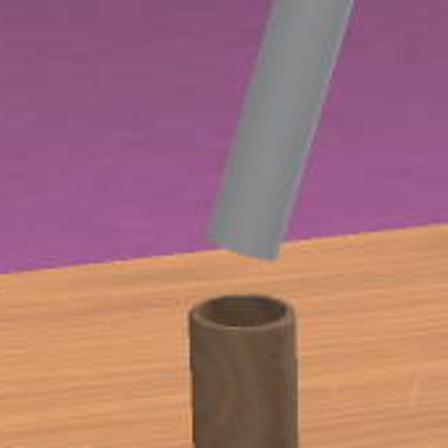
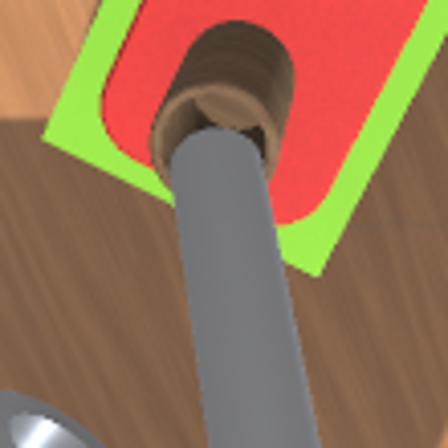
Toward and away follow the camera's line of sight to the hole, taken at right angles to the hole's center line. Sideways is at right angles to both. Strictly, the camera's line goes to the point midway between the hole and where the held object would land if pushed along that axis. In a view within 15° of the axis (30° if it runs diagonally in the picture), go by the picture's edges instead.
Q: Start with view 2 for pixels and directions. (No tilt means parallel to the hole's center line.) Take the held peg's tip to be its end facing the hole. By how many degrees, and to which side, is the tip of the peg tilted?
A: 15.0° to the left
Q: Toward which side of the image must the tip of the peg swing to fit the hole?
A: Right
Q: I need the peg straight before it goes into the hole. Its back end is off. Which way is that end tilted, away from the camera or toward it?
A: Away from the camera.
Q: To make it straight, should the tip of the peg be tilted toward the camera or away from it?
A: The tip should be tilted 12.9° away from the camera.
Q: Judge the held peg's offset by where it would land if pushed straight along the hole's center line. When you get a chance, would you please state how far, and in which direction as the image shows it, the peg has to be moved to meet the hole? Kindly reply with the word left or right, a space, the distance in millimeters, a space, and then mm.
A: left 1.0 mm
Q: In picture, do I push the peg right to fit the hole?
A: No
